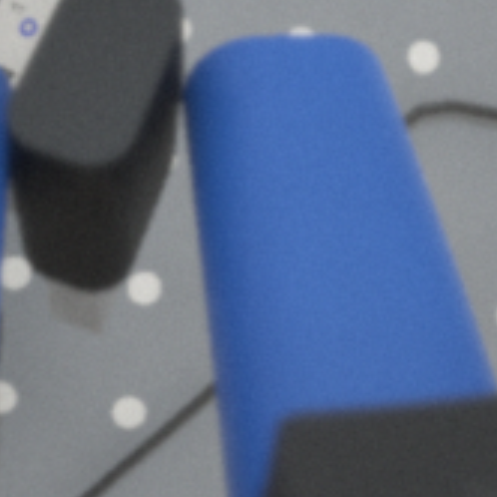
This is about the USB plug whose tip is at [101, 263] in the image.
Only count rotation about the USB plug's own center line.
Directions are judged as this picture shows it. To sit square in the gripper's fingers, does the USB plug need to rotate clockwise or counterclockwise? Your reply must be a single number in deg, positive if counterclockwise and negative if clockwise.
21.7
